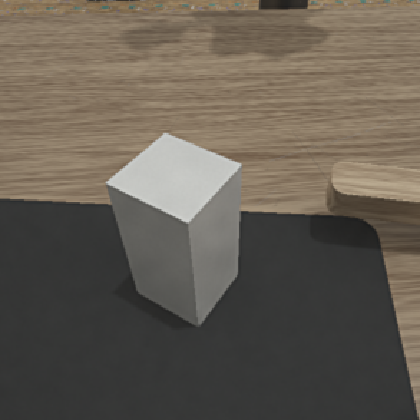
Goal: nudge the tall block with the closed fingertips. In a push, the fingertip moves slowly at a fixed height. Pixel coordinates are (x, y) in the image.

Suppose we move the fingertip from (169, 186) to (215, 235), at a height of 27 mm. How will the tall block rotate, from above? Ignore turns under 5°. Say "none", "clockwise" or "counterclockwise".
clockwise
